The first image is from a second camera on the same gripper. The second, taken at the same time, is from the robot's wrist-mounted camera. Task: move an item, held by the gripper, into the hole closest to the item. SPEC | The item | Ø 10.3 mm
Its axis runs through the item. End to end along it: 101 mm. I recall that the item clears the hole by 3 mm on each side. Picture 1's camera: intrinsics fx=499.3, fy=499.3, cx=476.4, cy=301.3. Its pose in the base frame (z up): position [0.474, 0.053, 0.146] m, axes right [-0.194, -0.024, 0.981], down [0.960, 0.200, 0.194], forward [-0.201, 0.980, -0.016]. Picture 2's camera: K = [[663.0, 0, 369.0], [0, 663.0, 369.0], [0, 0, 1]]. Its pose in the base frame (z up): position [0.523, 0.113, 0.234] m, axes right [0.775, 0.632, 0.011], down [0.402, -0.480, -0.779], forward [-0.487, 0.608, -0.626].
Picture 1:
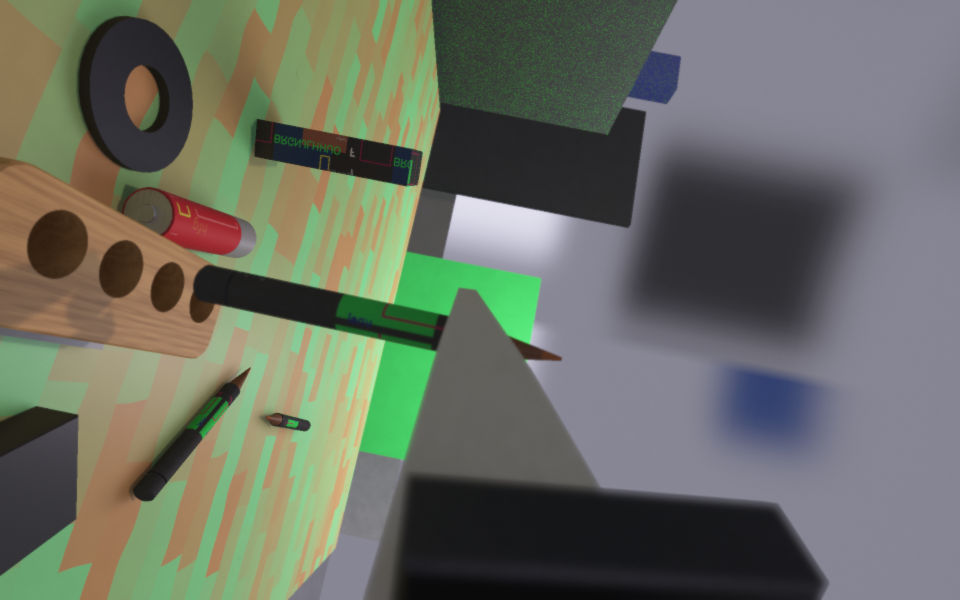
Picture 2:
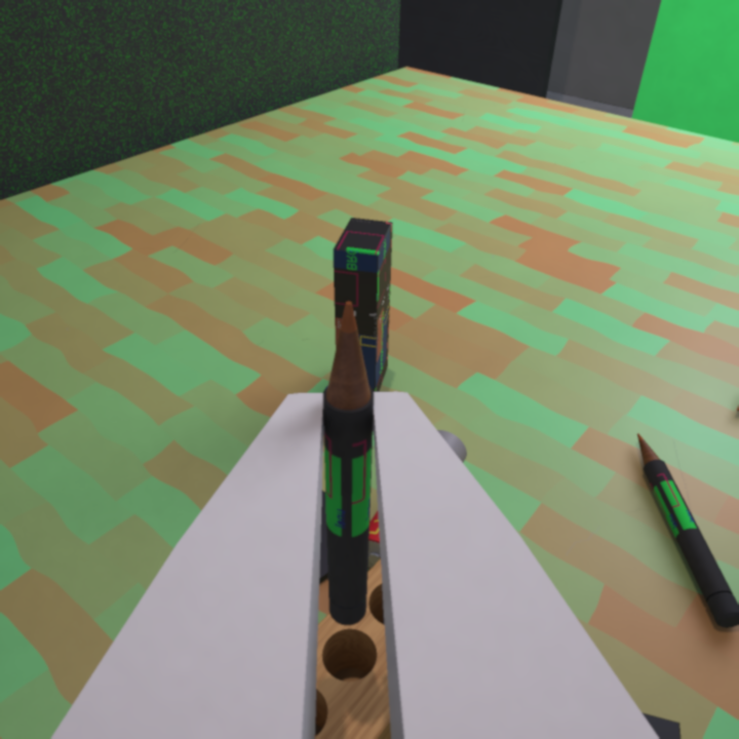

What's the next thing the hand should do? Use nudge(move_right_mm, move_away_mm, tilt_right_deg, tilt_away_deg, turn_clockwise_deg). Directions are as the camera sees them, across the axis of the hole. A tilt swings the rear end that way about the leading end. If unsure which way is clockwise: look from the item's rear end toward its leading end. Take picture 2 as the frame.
nudge(0.3, -1.0, -1, 0, 0)
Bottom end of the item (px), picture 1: (202, 282)
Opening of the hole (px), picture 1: (122, 269)
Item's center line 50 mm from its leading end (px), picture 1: (379, 320)
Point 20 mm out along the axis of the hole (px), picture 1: (193, 283)
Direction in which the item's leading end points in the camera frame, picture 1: [-0.98, -0.21, 0.02]
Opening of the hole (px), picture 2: (349, 654)
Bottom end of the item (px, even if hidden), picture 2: (347, 610)
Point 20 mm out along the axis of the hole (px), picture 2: (349, 617)
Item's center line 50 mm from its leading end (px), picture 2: (348, 490)
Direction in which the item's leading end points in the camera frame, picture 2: [-0.02, 0.77, 0.63]
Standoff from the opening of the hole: 22.0 mm
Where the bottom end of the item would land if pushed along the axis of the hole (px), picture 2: (348, 651)
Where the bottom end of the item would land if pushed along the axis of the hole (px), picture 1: (124, 266)
